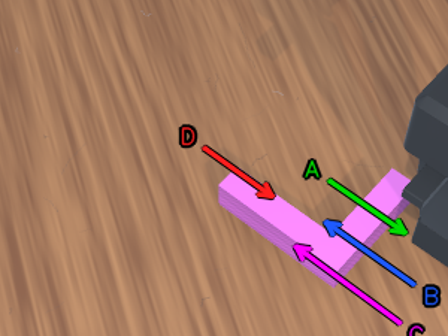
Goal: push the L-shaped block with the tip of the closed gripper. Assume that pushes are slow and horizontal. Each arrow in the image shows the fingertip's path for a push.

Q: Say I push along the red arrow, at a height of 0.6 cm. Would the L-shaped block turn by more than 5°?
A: No.
